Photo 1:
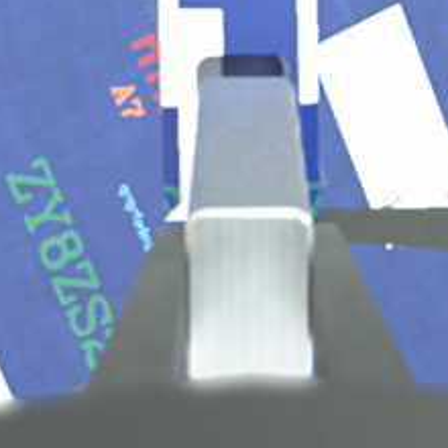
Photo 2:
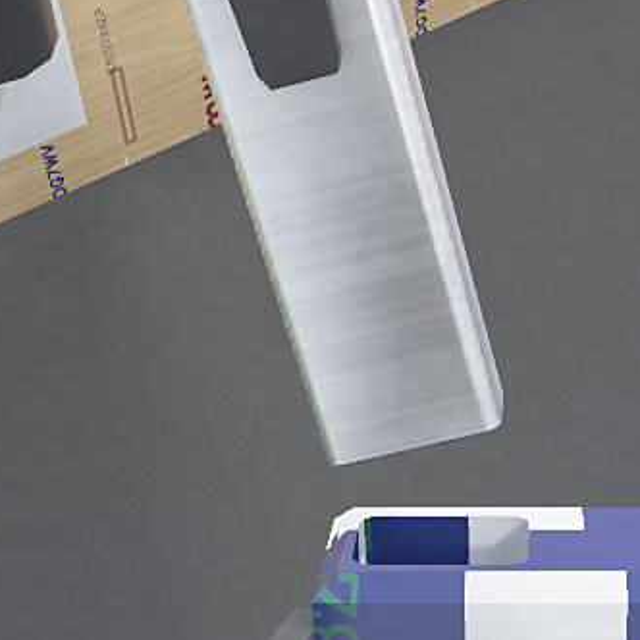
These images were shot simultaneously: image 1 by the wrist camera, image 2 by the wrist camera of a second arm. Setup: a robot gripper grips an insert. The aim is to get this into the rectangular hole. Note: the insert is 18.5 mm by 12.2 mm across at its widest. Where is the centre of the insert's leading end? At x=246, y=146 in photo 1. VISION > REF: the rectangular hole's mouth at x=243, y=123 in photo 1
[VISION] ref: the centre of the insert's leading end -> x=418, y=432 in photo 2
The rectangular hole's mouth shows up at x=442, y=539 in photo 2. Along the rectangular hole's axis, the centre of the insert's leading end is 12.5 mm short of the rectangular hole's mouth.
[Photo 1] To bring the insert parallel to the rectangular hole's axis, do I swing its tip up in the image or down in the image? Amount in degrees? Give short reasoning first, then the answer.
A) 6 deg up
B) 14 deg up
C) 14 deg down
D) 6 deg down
Tip at x=246, y=146
50 mm back along its center line: x=249, y=301
If it were straight, that would be at x=259, y=176
The difference has a component of 126.9 px down in the image
At about 10.38 px/mm, that's 126.9 / 10.38 = 12.2 mm
Its rear end leans asin(12.2 / 50) = 14° that way, so its tip points up in the image
So: C

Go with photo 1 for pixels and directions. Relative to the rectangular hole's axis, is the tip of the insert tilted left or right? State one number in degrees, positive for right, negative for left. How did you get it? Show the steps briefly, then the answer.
Tip at x=246, y=146
50 mm back along its center line: x=249, y=301
If it were straight, that would be at x=259, y=176
The difference has a component of 9.8 px left
At about 10.4 px/mm, that's 9.8 / 10.4 = 0.9 mm
Its rear end leans asin(0.9 / 50) = 1° that way, so its tip points right
So: 1

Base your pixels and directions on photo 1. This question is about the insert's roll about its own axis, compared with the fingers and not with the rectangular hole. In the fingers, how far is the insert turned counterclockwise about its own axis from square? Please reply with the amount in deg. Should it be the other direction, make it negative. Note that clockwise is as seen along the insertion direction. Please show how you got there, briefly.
Across its tip, its midline runs from x=201, y=146 to x=290, y=146
Square in the fingers, that would run from x=201, y=147 to x=290, y=145
So it's rolled about 1° clockwise
So: -1

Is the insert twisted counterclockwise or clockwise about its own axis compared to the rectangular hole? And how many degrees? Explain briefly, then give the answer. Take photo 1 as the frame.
Across its tip, its midline runs from x=201, y=146 to x=290, y=146
Matched to the rectangular hole, that would run from x=201, y=147 to x=290, y=145
So it's rolled about 1° clockwise
So: 1 deg clockwise

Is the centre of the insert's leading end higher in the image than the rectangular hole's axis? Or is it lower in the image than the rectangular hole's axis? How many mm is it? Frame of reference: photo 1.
2.3 mm lower

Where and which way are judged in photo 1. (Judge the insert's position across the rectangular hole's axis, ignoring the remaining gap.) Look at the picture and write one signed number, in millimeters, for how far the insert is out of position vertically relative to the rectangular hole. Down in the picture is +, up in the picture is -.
+2.3 mm
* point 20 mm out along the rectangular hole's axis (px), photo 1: x=246, y=131
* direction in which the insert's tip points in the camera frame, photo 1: [-0.03, -0.26, 0.97]
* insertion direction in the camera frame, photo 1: [-0.05, -0.02, 1.00]
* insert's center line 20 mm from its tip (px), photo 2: x=366, y=250
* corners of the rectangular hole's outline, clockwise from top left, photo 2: x=361, y=516, x=528, y=516, x=530, y=564, x=350, y=564
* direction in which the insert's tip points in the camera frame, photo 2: [0.24, 0.91, 0.34]
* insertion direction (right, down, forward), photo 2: [0.00, 0.93, 0.38]
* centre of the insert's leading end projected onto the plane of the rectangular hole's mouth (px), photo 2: x=421, y=539
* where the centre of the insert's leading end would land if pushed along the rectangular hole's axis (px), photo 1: x=243, y=140

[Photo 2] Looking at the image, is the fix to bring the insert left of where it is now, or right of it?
The fix is to bring it right.

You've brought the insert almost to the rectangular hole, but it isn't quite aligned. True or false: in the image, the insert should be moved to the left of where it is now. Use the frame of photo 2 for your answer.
False
